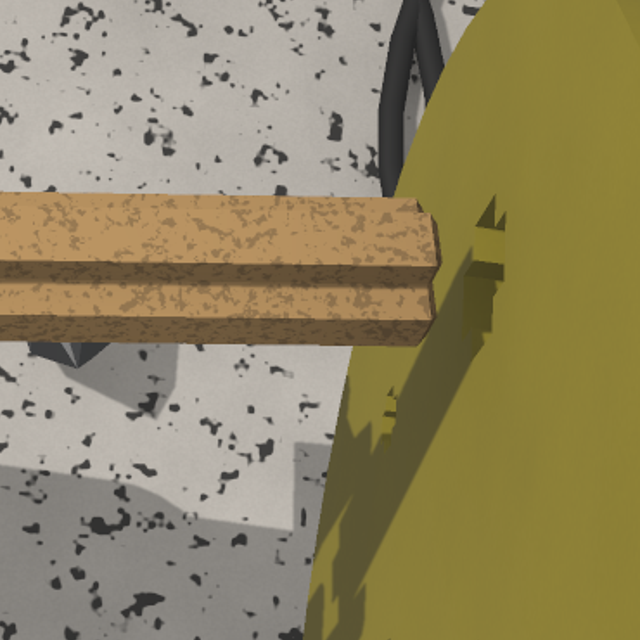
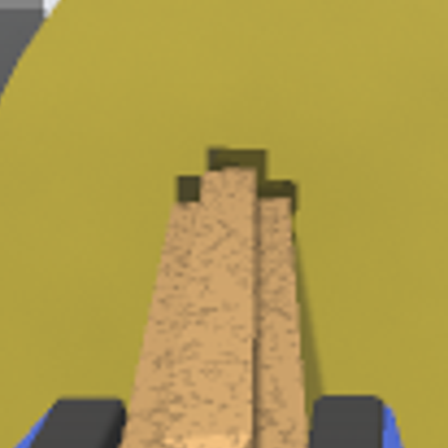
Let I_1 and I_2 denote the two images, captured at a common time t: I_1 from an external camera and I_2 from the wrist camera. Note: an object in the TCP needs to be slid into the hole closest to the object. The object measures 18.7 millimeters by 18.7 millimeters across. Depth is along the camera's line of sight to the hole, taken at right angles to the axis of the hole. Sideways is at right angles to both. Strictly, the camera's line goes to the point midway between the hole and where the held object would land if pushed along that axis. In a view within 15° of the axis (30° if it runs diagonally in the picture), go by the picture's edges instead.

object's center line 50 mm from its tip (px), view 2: [222, 386]
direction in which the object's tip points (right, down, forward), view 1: [1.00, 0.01, 0.04]
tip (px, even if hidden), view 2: [232, 221]
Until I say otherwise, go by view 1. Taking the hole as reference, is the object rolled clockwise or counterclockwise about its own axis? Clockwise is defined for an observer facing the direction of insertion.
counterclockwise
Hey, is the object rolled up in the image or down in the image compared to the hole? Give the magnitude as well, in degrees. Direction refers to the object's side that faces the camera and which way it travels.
up, 3°
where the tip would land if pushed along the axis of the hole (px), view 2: [240, 203]
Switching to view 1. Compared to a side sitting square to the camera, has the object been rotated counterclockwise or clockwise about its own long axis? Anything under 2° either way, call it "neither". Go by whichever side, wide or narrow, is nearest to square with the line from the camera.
counterclockwise
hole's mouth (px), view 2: [236, 206]
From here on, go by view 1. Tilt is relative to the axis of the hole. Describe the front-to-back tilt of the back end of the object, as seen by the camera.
Leaning toward the camera
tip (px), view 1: [424, 272]
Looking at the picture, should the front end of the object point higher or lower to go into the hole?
lower
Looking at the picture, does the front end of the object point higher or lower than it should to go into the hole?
higher
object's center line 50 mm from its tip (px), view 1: [59, 267]
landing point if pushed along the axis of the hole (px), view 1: [484, 280]
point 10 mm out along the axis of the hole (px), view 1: [410, 268]
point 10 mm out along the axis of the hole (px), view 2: [226, 230]
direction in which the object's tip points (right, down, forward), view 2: [-0.13, -0.25, 0.96]
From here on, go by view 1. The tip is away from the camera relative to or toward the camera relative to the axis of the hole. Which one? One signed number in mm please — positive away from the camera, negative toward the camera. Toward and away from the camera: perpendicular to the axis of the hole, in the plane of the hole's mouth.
-1
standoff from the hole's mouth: 8 mm
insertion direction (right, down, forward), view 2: [0.00, -0.25, 0.97]
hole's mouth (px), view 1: [483, 278]
